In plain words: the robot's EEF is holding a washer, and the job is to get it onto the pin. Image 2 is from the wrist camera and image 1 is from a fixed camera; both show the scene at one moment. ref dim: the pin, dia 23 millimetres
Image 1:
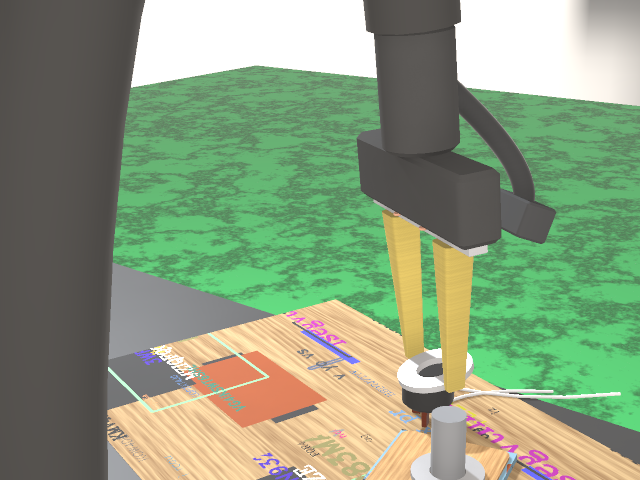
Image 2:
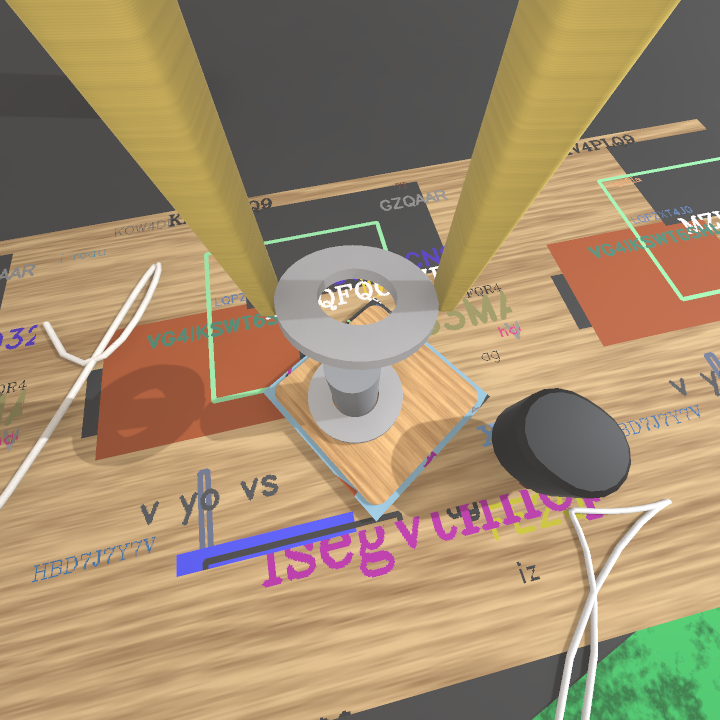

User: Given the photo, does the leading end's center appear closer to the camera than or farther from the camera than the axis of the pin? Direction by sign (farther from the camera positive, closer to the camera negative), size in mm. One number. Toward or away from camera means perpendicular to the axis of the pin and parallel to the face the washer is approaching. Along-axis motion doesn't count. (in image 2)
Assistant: 9
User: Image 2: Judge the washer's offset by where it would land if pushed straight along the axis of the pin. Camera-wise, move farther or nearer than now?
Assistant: Nearer
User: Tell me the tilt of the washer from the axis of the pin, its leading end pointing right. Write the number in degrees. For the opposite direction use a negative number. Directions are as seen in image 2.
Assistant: -5
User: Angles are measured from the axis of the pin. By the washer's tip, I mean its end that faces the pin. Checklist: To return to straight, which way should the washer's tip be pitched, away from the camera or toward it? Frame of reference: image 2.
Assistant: The tip should be pitched 13° away from the camera.
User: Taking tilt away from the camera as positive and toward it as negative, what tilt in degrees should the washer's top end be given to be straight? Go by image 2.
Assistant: -13°
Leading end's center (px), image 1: [436, 372]
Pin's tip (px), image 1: [449, 414]
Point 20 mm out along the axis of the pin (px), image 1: [449, 386]
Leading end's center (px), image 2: [356, 304]
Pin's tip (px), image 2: [352, 365]
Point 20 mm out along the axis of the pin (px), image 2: [349, 344]
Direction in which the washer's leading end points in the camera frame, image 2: [-0.05, 0.58, 0.82]
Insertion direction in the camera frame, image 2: [0.02, 0.37, 0.93]
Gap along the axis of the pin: 31 mm
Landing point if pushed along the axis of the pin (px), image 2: [358, 344]
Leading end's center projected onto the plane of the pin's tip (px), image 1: [435, 415]
